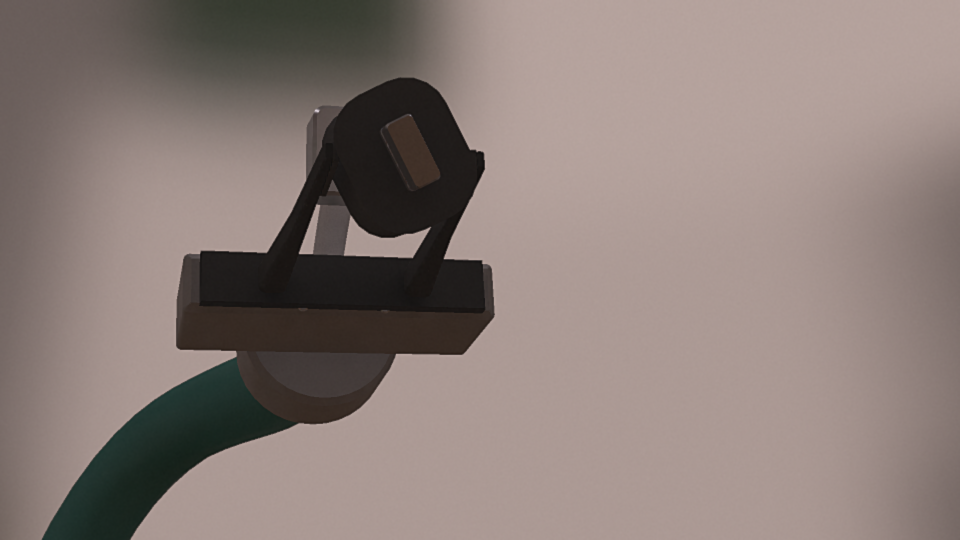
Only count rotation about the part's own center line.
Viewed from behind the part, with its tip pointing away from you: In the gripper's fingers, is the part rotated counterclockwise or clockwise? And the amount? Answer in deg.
clockwise, 29°

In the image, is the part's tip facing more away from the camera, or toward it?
toward

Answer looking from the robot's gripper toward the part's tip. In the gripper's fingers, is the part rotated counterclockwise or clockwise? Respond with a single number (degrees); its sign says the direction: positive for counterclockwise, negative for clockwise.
-29
